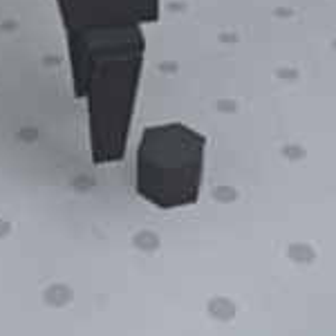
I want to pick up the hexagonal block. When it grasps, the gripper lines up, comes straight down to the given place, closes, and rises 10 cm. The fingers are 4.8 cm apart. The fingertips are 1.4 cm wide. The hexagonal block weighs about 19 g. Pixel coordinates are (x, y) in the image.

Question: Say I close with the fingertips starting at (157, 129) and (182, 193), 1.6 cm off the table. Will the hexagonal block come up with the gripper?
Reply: Yes.
